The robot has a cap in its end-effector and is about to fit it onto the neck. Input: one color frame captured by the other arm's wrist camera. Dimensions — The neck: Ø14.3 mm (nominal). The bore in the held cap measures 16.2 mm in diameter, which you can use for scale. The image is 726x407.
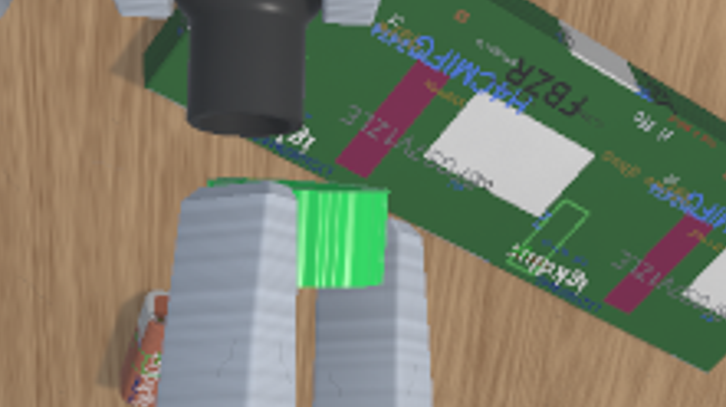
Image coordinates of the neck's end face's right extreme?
(303, 127)
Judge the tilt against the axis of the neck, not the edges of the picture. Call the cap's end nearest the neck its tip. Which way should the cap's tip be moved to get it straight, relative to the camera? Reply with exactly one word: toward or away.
away
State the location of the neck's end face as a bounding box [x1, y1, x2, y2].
[186, 111, 303, 137]
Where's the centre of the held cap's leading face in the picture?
(298, 184)
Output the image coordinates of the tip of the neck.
(245, 125)
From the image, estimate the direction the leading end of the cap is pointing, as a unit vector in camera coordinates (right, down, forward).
[0.07, -0.99, -0.11]
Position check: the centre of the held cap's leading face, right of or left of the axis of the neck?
right
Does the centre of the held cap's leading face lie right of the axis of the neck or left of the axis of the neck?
right
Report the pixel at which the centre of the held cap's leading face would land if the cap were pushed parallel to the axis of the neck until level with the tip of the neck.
(299, 128)
